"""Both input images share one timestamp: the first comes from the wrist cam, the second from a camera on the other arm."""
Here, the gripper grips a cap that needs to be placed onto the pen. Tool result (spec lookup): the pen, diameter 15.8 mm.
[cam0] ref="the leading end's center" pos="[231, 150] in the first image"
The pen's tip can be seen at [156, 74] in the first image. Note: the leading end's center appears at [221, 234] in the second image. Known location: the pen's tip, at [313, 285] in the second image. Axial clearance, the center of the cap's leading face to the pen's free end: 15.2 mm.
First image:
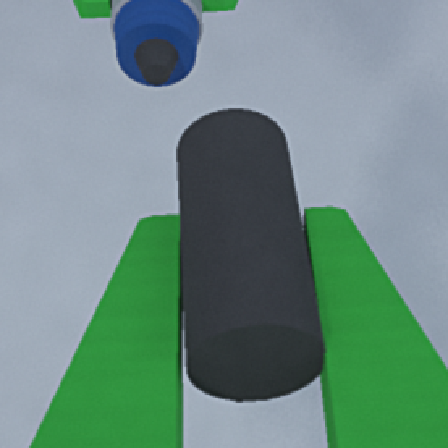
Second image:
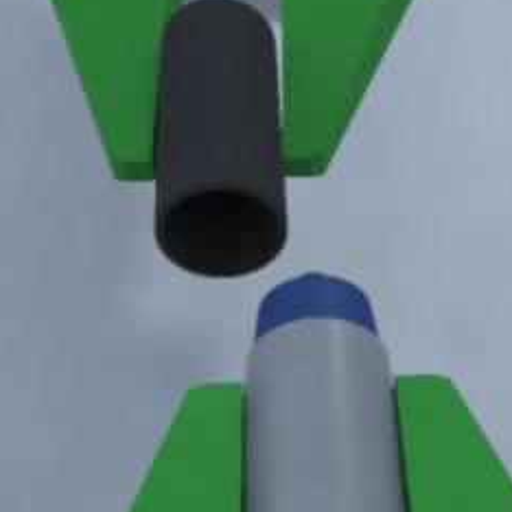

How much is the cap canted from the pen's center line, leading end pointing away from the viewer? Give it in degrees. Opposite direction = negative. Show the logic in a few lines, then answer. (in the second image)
Leading end at [221, 234]
30 mm back along its center line: [219, 95]
If it were straight, that would be at [224, 101]
The difference has a component of 6.1 px toward the viewer
At about 5.43 px/mm, that's 6.1 / 5.43 = 1.1 mm
Its rear end leans asin(1.1 / 30) = 2° that way, so its leading end points away from the viewer
Answer: 2
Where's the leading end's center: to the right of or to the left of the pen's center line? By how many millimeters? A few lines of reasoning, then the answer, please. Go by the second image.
Leading end at [221, 234], pen at [313, 285]
Gap along the axis ≈ 15.2 mm
Pushed straight on, it lands at [219, 314]
Its miss has a component of 94.1 px to the left
Scale that way ≈ 7.77 px/mm
Offset = 94.1 / 7.77 = 12.1 mm
Answer: left, 12.1 mm
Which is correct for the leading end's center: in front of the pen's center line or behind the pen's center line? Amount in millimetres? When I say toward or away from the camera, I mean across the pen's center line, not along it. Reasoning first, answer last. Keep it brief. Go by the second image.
The second image: leading end at [221, 234], pen at [313, 285]
The first image: leading end at [231, 150], pen at [156, 74]
Let g be the gap along the axis, d the offset away from the second image's camera, and s the offset to the right in the second image
s ≈ -12.1 mm
In the second image it looks 7.7 mm out along the axis: 0.72 g - 0.7 d - 0.04 s = 7.7
In the first image it looks 12.1 mm out along the axis: 0.63 g + 0.77 d + 0.12 s = 12.1
Solving: g = 15.1 mm, d = 5.2 mm
Answer: behind, 5.2 mm
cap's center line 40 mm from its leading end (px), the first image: [255, 353]
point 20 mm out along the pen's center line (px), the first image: [155, 155]
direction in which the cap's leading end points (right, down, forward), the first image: [-0.08, -0.74, 0.67]
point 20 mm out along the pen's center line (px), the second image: [308, 181]
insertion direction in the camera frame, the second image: [0.03, 0.80, -0.60]
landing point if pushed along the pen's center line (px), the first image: [227, 91]
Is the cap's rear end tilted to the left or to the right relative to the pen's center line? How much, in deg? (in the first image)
right, 1 deg
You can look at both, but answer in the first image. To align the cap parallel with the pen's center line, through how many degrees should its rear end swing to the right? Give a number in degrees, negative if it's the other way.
-1
